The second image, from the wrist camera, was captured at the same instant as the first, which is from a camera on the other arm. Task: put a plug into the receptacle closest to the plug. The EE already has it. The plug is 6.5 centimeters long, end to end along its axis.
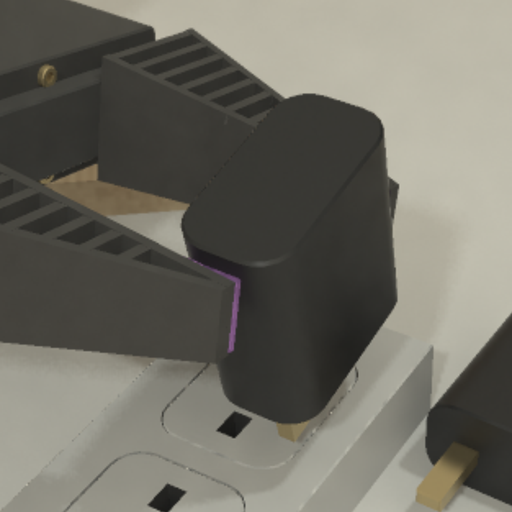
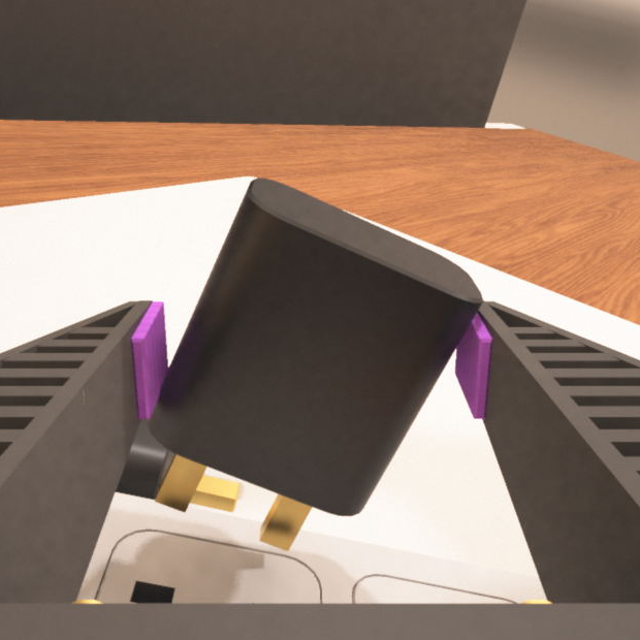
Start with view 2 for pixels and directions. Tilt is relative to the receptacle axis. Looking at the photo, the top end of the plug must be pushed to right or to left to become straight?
left
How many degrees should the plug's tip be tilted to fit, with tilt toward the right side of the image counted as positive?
11°
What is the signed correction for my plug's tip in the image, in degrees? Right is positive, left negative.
11°
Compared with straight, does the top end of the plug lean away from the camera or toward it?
away
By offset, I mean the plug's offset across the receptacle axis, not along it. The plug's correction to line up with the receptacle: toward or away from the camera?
Toward
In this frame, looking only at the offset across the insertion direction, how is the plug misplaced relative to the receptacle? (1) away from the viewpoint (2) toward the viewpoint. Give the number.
1
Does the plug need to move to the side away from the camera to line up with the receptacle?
No
